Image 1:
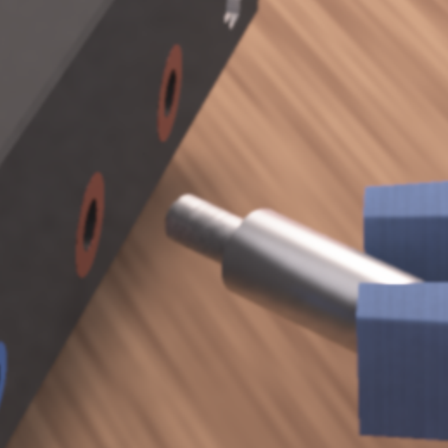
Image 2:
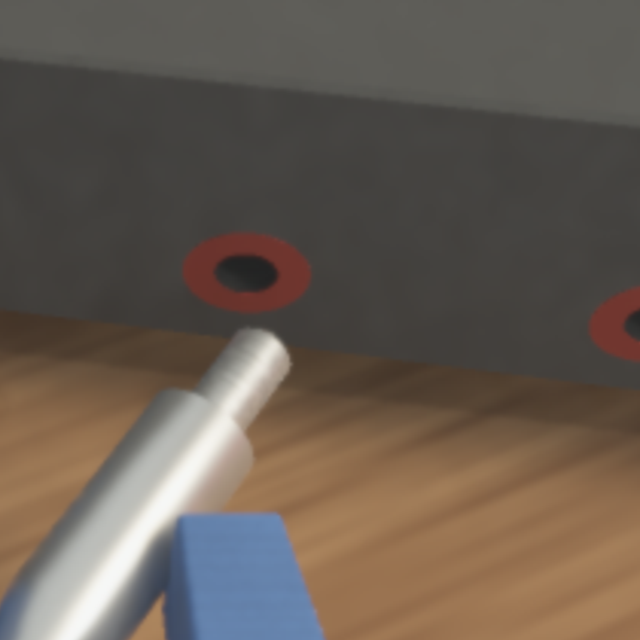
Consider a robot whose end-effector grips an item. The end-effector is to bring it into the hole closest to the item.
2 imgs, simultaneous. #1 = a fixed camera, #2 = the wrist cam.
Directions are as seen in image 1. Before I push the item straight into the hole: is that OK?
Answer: No. Tilt the item's rear end 14 deg toward the top of the picture and 26 deg away from the viewer, pivoting on its tip. Shift the item 2.5 mm toward the bottom of the picture and 0.7 mm toward the viewer. Then slide it straight in.
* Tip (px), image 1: (176, 215)
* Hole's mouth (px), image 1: (89, 225)
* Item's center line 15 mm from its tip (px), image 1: (279, 265)
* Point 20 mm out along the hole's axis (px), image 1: (266, 252)
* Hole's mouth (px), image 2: (245, 273)
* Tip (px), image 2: (267, 345)
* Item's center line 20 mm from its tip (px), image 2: (144, 509)
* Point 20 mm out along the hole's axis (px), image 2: (241, 458)
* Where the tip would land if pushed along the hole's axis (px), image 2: (268, 263)
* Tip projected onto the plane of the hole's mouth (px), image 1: (94, 202)
